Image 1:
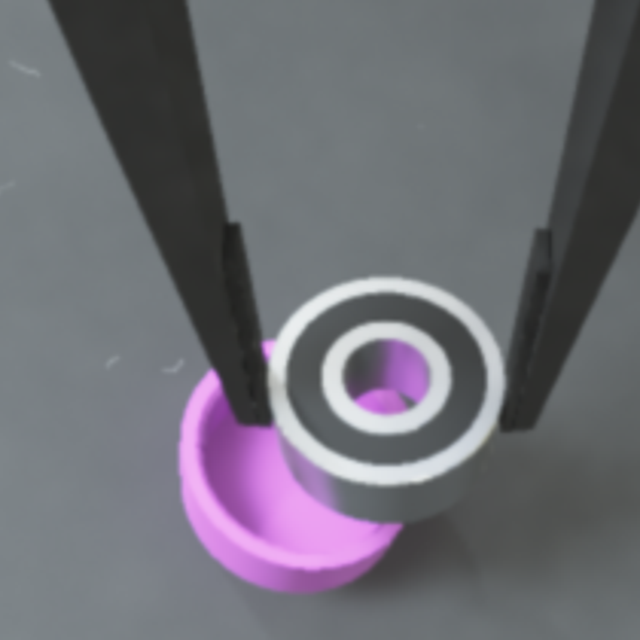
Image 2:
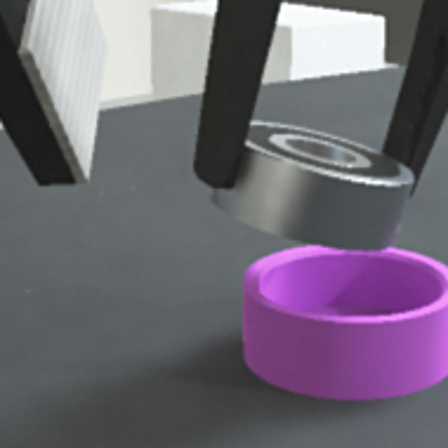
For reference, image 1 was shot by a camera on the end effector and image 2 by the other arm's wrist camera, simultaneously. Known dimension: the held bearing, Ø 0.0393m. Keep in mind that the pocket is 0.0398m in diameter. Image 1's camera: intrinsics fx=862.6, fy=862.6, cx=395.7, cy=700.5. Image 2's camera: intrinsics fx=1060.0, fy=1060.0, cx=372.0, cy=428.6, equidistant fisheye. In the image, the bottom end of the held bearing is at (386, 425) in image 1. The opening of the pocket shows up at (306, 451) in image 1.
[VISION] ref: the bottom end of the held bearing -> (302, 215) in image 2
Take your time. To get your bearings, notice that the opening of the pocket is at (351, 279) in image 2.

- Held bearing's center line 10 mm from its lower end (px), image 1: (386, 391)
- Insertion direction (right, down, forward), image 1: [-0.23, 0.16, 0.96]
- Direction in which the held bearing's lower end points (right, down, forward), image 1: [-0.02, 0.27, 0.96]
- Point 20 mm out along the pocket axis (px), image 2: (354, 190)
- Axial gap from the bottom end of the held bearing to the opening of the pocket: 16 mm
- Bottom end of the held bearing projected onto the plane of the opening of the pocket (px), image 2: (301, 289)
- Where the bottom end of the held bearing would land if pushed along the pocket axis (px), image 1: (367, 464)
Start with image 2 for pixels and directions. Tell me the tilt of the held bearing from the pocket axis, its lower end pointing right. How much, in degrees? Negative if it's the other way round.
-14
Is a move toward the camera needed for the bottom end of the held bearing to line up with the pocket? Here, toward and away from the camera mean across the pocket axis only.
No
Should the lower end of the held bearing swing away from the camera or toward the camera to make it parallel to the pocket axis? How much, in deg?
Away, 2°
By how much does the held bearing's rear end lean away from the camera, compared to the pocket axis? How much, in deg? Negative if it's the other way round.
2
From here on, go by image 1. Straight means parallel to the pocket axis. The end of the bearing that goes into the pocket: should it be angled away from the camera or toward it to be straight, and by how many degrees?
Away from the camera, 2°
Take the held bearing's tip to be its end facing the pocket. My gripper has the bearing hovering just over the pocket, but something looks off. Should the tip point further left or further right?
Further left.
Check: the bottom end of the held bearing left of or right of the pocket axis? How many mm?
Right, 12 mm
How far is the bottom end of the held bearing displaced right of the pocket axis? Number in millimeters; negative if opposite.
12
